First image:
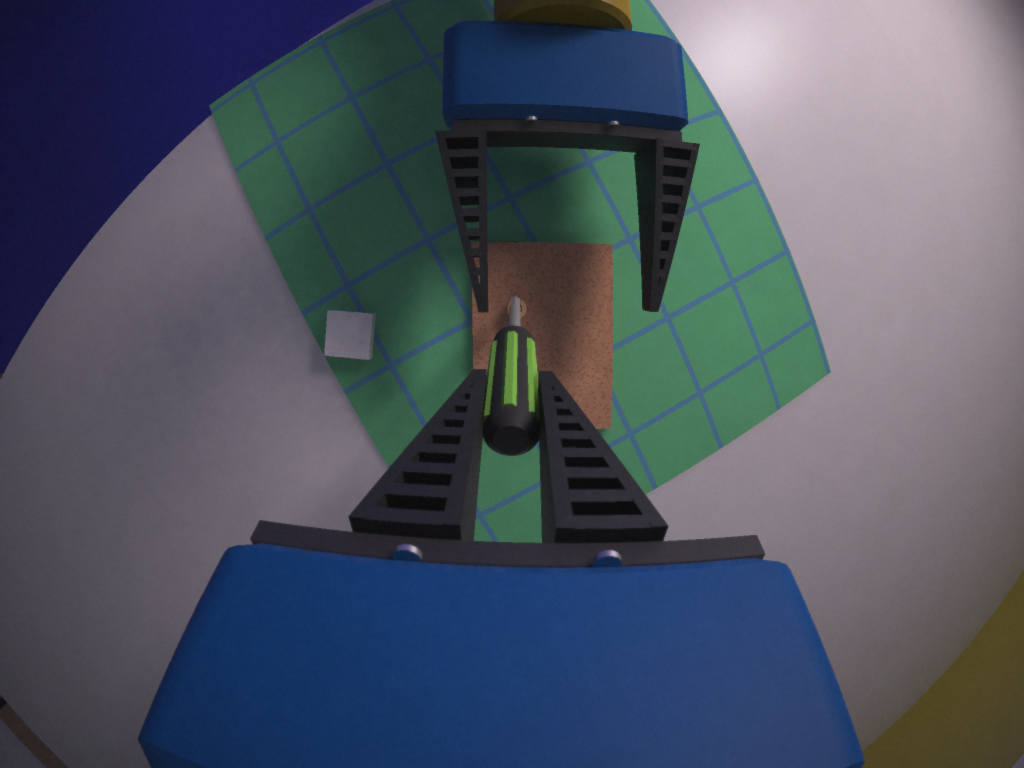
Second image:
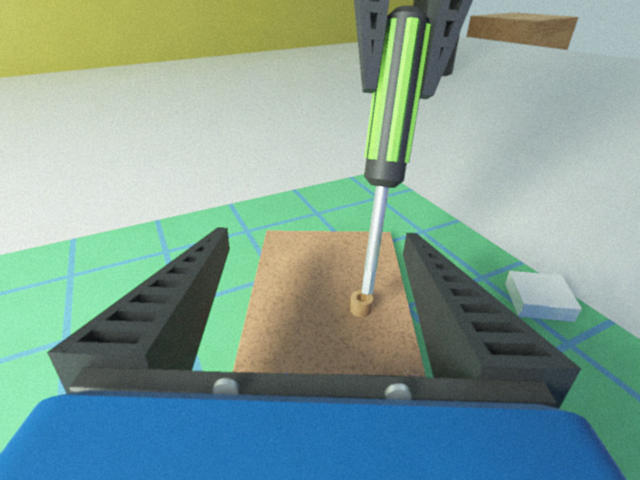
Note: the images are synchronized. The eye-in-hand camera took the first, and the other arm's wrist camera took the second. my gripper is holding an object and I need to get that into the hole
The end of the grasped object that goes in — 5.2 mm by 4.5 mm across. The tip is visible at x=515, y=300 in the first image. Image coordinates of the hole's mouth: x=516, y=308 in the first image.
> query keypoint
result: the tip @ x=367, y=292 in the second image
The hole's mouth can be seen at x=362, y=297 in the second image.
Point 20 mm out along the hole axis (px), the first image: x=521, y=308
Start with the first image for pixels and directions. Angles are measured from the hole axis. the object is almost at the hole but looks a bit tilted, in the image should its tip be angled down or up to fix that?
its tip should be angled down.
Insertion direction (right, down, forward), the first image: [-0.08, -0.15, 0.99]
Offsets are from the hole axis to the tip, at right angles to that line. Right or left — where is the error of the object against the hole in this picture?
Left
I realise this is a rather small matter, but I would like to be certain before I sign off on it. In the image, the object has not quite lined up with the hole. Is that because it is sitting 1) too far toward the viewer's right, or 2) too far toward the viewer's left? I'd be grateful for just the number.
2
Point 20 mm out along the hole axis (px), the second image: x=365, y=261
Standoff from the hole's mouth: 6 mm
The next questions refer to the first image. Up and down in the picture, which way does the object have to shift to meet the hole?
Down
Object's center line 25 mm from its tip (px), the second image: x=375, y=234
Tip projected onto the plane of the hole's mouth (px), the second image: x=366, y=303
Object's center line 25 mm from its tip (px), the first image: x=514, y=321
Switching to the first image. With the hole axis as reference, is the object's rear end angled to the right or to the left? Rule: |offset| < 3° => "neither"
Left
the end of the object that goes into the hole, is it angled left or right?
right
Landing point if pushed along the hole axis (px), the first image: x=513, y=301
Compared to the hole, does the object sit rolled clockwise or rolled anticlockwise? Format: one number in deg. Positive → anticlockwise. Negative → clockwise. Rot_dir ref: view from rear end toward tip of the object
-1
